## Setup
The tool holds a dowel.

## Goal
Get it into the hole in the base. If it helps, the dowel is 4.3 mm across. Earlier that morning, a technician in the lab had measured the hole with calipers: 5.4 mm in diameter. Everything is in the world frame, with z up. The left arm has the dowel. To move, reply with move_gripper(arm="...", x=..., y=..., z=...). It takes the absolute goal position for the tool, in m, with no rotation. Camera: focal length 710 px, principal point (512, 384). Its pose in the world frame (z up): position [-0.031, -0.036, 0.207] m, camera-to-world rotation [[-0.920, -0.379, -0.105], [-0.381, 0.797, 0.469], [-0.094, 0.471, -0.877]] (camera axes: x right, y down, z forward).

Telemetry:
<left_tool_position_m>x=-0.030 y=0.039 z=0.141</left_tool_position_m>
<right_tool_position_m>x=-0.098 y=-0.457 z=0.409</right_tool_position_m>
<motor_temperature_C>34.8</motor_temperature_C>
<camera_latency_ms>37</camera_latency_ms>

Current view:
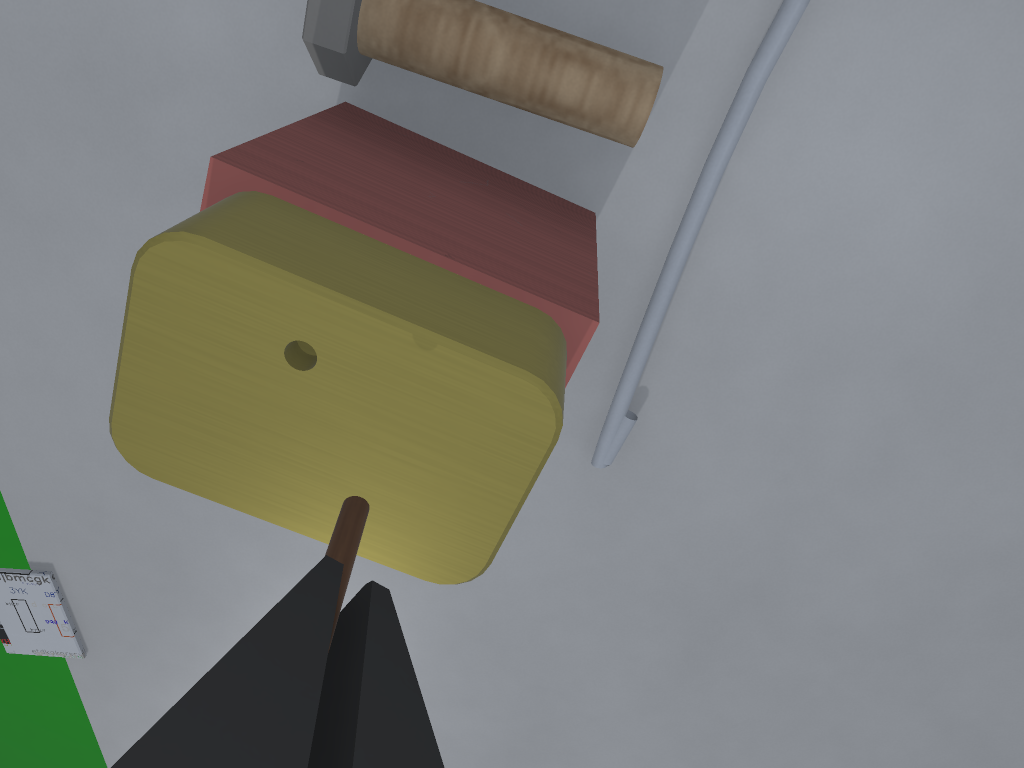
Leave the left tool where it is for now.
move_gripper(arm="left", x=-0.030, y=0.039, z=0.141)
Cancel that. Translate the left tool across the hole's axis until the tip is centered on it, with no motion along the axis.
move_gripper(arm="left", x=-0.013, y=0.024, z=0.141)
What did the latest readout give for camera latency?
37 ms
